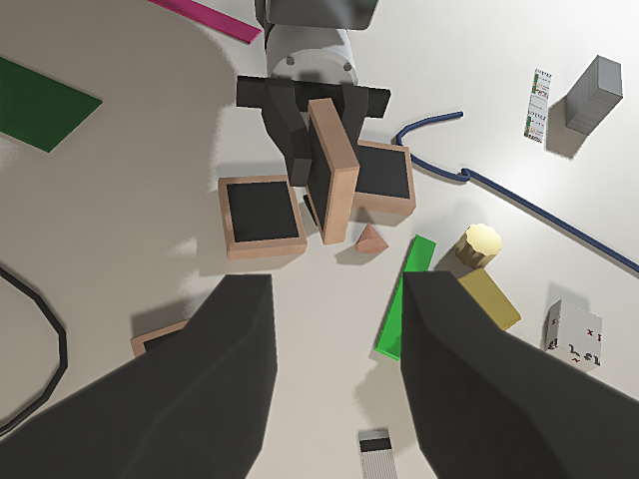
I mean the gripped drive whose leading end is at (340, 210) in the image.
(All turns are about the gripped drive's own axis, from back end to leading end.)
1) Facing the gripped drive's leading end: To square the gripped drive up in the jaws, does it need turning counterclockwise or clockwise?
Clockwise
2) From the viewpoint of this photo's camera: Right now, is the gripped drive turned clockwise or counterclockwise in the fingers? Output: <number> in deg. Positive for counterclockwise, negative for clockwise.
5
